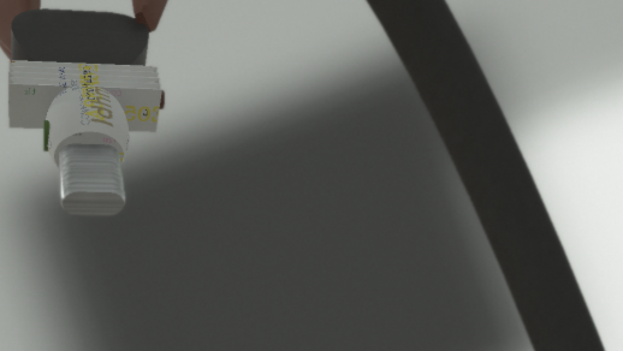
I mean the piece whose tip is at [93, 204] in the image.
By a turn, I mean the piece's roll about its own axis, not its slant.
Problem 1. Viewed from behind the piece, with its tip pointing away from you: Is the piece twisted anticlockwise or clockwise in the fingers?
Anticlockwise

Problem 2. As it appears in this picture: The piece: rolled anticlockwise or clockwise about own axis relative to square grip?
Clockwise

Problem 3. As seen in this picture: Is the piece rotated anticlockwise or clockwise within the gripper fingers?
Clockwise
